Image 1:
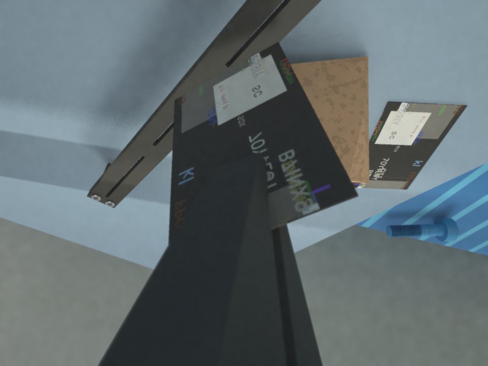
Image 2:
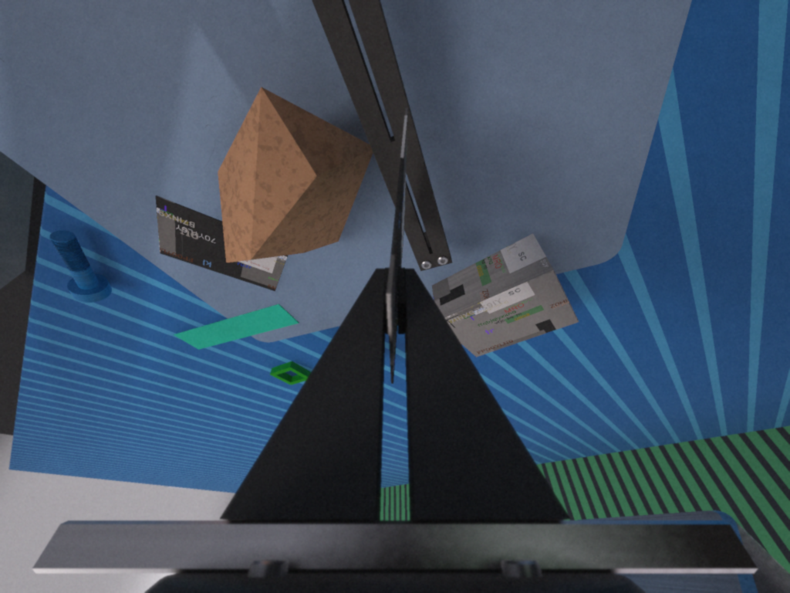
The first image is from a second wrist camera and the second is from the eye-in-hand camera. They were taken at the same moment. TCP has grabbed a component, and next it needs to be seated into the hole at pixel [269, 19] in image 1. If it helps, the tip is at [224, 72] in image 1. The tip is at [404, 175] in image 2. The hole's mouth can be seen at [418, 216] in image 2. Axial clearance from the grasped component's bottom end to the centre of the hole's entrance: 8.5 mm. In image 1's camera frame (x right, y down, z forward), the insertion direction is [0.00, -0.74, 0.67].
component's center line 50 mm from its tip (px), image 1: [237, 144]
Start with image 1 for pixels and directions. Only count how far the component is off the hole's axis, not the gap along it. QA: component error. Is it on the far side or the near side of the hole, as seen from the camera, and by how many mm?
Far side, 18.9 mm
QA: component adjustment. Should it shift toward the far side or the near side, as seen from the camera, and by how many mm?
Near side, 18.9 mm
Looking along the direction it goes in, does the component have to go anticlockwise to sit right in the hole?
Yes
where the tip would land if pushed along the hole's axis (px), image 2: [404, 167]
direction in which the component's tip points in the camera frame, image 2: [0.07, -0.81, 0.58]
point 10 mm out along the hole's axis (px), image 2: [419, 226]
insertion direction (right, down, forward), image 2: [0.00, -0.74, 0.67]
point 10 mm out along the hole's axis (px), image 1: [270, 28]
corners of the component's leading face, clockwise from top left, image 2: [405, 111], [407, 111], [404, 220], [402, 220]
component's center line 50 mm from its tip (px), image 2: [398, 256]
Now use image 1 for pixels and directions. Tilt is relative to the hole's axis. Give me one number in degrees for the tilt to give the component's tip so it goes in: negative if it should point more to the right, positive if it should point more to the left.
-7.8°
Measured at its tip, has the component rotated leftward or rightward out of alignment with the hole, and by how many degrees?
Leftward, 7.8°
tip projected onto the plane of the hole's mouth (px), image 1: [225, 64]
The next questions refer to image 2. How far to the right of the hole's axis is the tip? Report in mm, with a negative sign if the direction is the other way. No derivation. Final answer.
-5.0
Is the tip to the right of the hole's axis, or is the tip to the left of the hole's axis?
left
